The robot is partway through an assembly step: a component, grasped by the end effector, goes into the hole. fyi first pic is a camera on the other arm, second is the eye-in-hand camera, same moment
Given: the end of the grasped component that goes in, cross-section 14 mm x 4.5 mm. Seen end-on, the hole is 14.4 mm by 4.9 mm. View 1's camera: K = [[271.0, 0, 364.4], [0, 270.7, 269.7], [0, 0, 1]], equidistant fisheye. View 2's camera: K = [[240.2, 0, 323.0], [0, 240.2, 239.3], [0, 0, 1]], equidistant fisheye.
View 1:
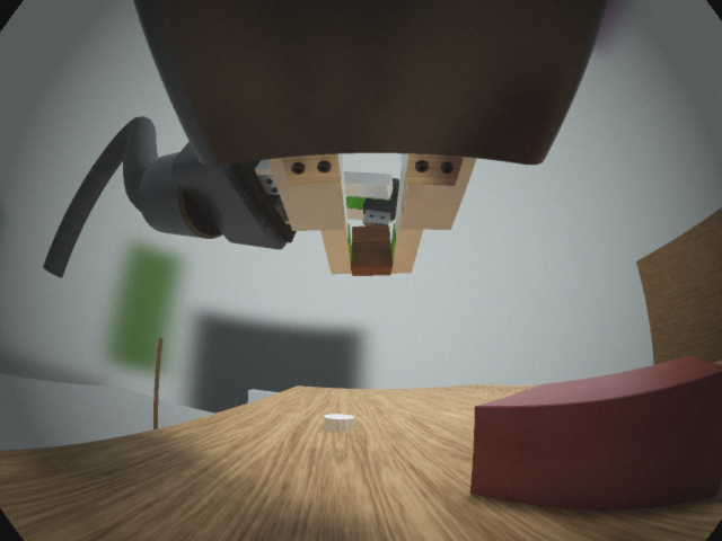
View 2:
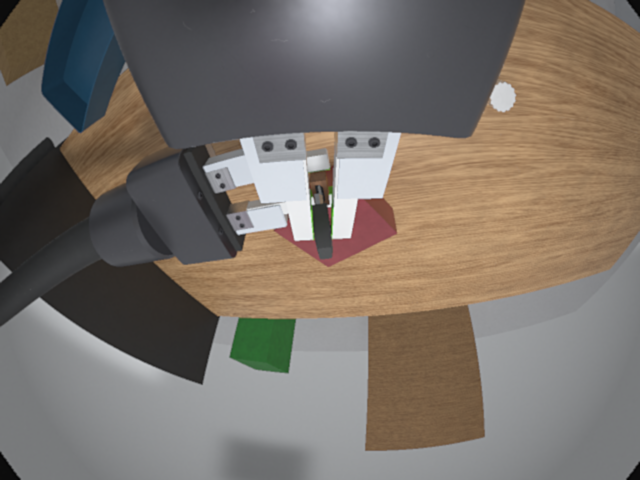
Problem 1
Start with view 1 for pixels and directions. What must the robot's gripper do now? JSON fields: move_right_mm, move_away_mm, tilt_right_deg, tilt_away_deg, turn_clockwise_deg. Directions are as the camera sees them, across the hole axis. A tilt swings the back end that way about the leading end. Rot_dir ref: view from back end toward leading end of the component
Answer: {"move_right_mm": -2.5, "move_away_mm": 1.1, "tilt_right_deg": -14, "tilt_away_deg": -2, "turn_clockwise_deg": -3}
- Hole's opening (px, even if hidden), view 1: (370, 231)
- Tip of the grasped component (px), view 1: (375, 225)
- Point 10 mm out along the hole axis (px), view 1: (370, 217)
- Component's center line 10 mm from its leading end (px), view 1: (379, 212)
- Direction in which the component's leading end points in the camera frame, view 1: [-0.23, 0.85, -0.48]
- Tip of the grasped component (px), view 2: (319, 200)
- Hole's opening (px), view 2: (320, 194)
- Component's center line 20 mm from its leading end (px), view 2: (322, 227)
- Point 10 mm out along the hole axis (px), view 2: (320, 204)
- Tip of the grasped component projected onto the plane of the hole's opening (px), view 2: (319, 197)
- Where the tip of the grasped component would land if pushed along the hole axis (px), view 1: (375, 230)
